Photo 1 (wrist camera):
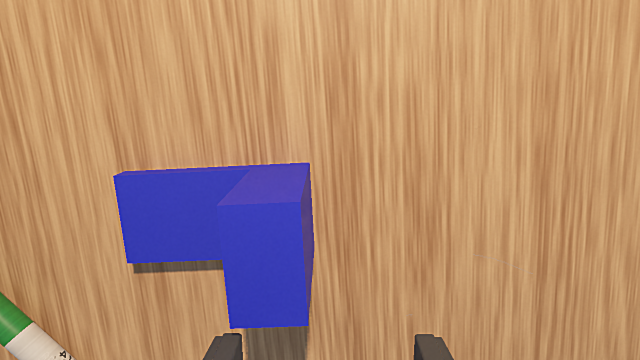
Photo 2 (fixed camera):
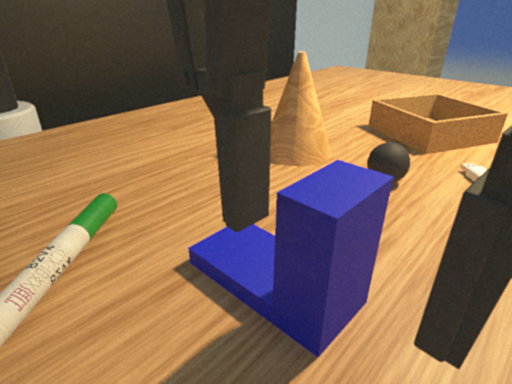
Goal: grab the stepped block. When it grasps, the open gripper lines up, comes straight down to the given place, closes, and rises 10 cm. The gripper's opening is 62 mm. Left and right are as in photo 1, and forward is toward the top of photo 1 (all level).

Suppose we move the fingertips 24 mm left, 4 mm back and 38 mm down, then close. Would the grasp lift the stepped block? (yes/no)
no

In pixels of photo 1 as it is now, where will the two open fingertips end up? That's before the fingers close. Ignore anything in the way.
[207, 309] and [342, 309]

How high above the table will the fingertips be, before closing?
27 mm
